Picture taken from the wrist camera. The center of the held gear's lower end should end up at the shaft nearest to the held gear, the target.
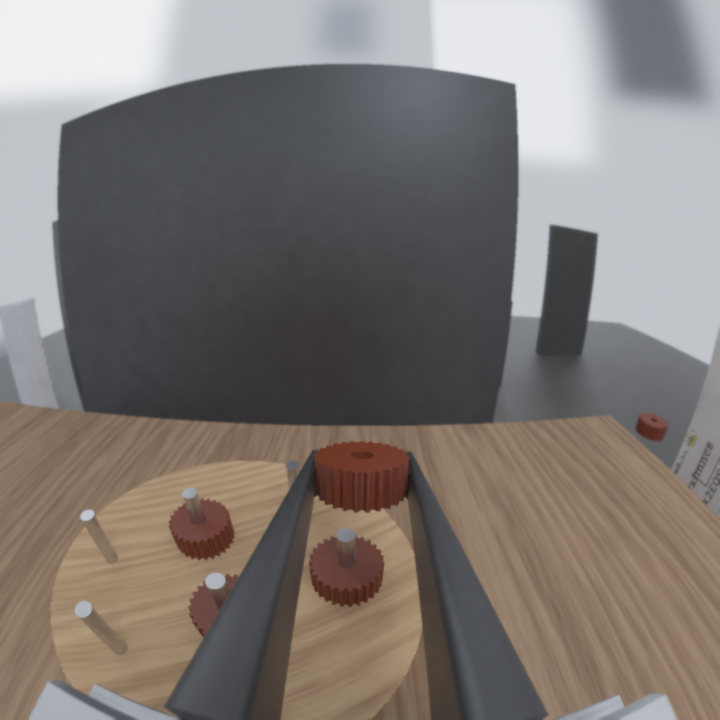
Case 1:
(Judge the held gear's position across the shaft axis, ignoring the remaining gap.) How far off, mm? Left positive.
-6.6 mm
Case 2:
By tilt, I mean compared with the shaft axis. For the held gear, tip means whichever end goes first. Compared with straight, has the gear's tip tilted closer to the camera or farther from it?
Closer to the camera.
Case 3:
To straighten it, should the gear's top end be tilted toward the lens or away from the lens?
Toward the lens, 16 degrees.
